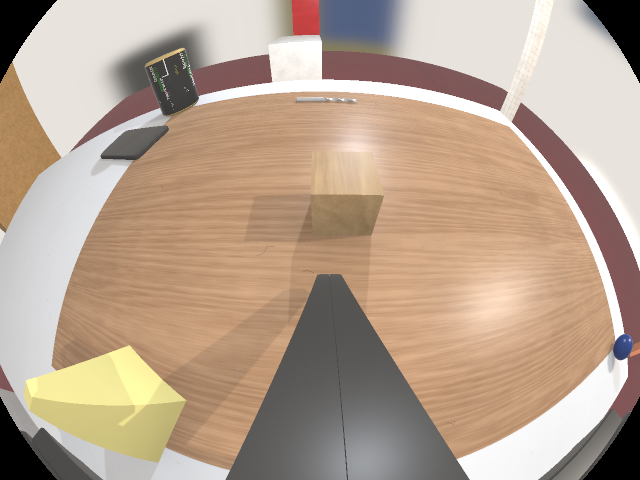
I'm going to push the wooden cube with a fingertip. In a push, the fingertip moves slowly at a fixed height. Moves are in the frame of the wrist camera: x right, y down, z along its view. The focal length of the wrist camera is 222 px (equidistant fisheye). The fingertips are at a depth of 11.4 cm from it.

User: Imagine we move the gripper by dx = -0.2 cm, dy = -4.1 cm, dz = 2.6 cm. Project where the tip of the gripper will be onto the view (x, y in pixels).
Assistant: (324, 206)

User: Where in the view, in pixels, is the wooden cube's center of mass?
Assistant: (342, 193)

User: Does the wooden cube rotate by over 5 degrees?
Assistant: Yes.

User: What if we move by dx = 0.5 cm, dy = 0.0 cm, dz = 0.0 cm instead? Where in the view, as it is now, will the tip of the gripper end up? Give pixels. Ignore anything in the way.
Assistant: (338, 276)

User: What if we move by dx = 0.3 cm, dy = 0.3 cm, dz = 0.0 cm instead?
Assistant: (334, 282)
